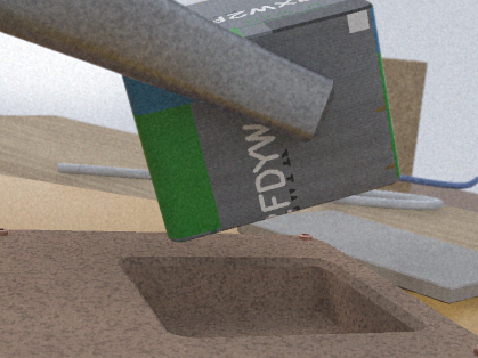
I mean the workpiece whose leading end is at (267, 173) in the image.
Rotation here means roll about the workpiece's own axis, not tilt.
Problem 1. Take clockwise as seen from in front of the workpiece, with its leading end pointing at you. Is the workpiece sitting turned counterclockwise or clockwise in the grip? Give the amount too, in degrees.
counterclockwise, 11.2°
